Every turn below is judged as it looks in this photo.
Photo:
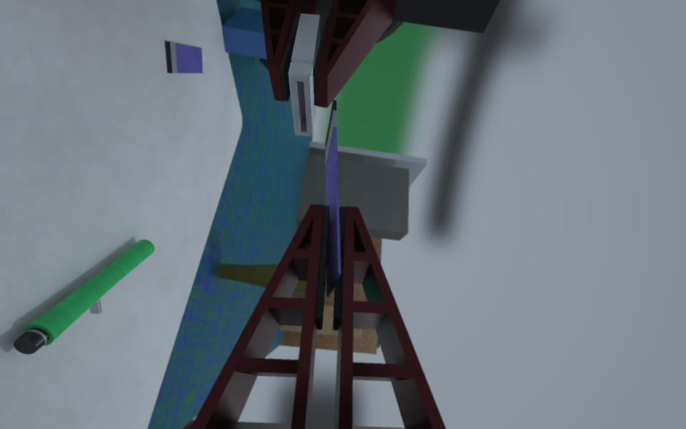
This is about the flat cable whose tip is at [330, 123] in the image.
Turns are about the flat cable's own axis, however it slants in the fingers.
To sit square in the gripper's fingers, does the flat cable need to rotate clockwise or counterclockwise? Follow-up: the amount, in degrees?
7° counterclockwise

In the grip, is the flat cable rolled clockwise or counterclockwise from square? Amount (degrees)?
7° clockwise
